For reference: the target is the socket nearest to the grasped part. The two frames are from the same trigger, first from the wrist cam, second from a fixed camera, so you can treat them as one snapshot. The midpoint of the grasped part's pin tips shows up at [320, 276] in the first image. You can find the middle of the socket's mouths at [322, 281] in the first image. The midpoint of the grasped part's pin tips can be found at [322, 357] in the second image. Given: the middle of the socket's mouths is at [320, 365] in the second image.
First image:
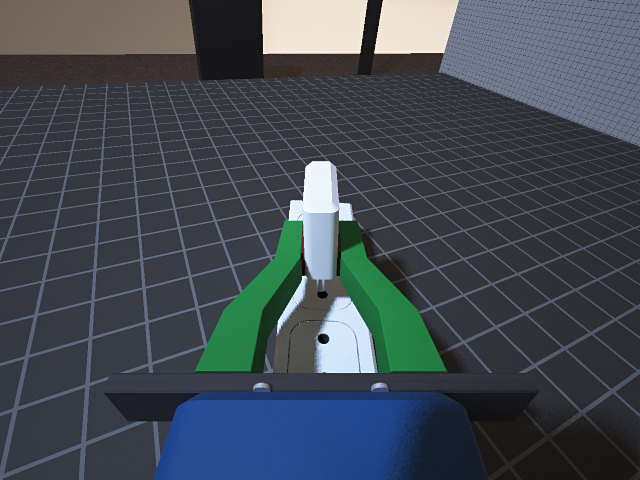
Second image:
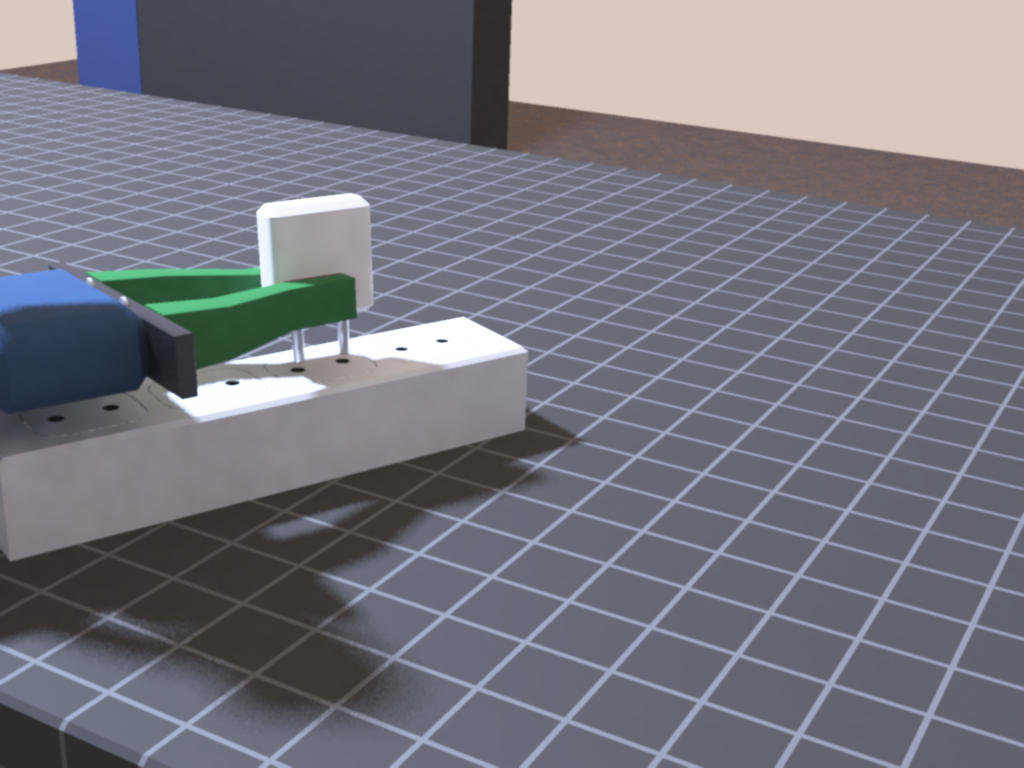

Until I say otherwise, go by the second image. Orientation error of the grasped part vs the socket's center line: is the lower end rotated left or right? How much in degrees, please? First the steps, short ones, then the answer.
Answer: Lower end at [322, 357]
50 mm back along its center line: [315, 227]
If it were straight, that would be at [319, 229]
The difference has a component of 4.9 px left
At about 2.76 px/mm, that's 4.9 / 2.76 = 1.8 mm
Its back end leans asin(1.8 / 50) = 2° that way, so its lower end points right
So: right, 2°
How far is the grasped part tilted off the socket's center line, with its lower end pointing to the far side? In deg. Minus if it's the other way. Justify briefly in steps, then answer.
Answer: If it were straight, the grasped part would be seen about 70° from end-on
It's seen about 74° from end-on
Its back end leans 74 - 70 = 4° to the far side, so its lower end points to the near side
So: -4
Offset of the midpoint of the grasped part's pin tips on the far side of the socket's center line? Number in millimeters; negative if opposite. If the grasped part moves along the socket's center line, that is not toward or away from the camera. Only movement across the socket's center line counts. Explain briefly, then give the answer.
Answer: The second image: lower end at [322, 357], socket at [320, 365]
The first image: lower end at [320, 276], socket at [322, 281]
Let g be the gap along the axis, d the offset away from the second image's camera, and s the offset to the right in the second image
s ≈ 0.7 mm
In the second image it looks 2.9 mm out along the axis: 0.93 g + 0.36 d = 2.9
In the first image it looks -1.0 mm across the axis (right is positive): -0.93 d + 0.37 s = -1.0
Solving: g = 2.6 mm, d = 1.4 mm
So: 1.4
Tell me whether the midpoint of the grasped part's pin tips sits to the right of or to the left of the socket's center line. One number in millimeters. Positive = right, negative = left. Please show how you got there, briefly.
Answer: Lower end at [322, 357], socket at [320, 365]
Gap along the axis ≈ 2.6 mm
Pushed straight in, it lands at [322, 364]
Its miss has a component of 1.8 px right
Scale that way ≈ 2.66 px/mm
Offset = 1.8 / 2.66 = 0.7 mm
So: 0.7
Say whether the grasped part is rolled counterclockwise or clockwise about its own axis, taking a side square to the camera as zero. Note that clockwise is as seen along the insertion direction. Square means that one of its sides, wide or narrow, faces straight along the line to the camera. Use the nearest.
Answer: counterclockwise
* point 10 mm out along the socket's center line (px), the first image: [323, 268]
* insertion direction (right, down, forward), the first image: [-0.08, 0.78, 0.62]
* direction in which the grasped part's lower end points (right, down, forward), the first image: [0.00, 0.79, 0.62]
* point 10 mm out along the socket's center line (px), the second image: [319, 340]
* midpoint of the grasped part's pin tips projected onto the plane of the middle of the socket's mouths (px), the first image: [320, 279]
